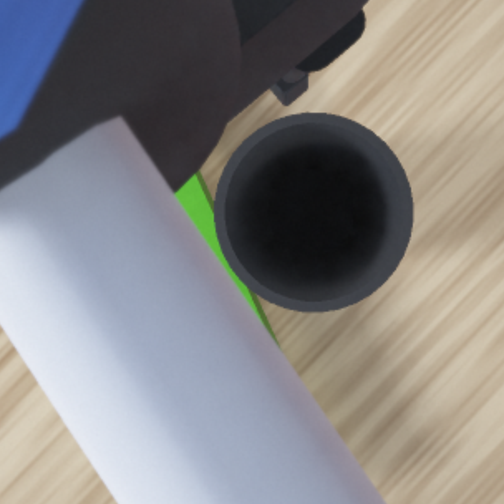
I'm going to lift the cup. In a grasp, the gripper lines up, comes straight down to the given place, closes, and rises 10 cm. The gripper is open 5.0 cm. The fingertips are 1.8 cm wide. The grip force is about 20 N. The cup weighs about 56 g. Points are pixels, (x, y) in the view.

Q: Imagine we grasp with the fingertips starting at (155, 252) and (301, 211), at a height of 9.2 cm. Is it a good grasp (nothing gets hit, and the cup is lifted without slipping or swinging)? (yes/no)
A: yes
